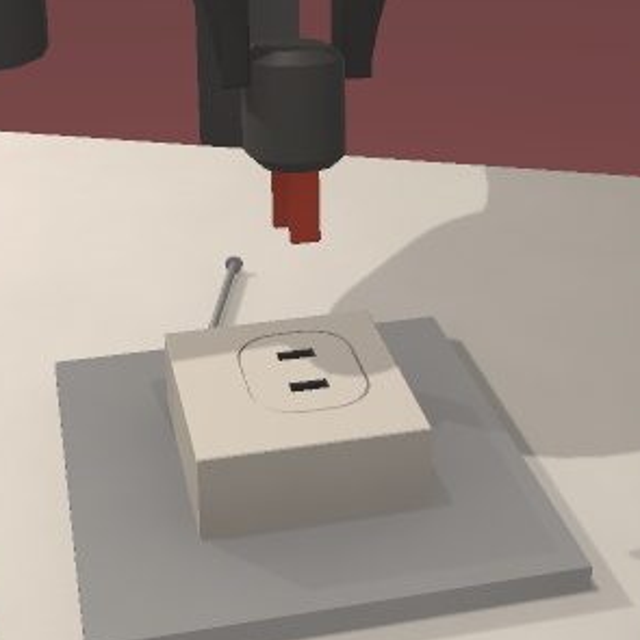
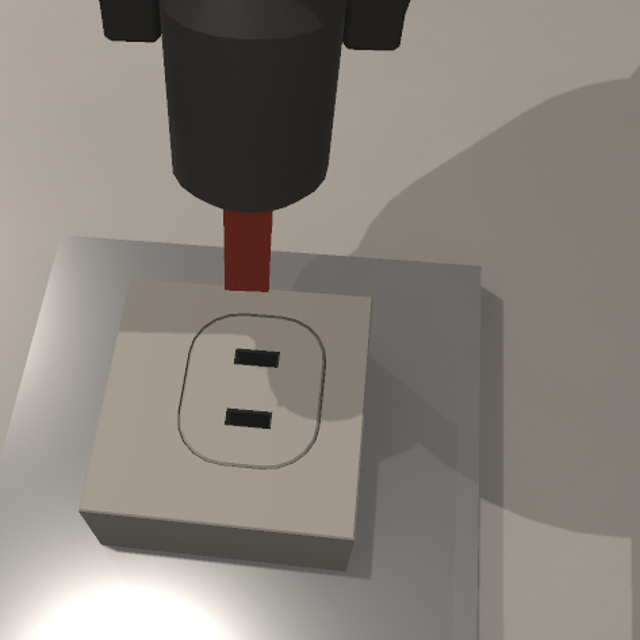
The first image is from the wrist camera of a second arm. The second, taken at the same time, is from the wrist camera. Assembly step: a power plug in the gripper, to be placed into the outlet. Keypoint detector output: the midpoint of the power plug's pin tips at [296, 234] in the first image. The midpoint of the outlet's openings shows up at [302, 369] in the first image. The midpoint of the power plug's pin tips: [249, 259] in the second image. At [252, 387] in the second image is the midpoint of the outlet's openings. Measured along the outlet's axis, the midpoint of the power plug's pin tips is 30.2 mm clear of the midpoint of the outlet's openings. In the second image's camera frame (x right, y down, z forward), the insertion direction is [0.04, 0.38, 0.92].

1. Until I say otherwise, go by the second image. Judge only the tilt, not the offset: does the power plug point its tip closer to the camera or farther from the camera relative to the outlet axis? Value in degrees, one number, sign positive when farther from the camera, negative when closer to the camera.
-9.8
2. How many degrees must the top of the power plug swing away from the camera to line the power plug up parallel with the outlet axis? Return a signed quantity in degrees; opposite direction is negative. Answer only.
-9.8
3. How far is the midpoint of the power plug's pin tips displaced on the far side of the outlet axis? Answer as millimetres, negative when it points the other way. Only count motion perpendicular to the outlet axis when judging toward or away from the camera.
4.4
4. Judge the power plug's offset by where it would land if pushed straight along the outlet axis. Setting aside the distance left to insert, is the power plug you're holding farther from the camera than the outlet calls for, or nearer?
Farther
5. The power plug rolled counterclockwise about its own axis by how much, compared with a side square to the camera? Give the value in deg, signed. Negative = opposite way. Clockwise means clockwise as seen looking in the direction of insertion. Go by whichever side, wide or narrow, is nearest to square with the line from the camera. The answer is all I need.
-2.3
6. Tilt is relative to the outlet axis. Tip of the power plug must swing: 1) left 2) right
2
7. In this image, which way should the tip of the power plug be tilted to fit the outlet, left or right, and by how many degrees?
Right, 3.2 degrees
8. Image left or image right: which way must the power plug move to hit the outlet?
Image left
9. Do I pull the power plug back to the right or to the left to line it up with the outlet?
left
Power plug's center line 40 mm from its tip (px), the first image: [291, 47]
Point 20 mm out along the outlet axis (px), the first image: [301, 287]
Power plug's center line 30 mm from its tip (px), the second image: [252, 54]
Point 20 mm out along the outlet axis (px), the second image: [248, 324]
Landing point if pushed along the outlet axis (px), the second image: [255, 366]
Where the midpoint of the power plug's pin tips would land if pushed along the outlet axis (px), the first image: [297, 359]
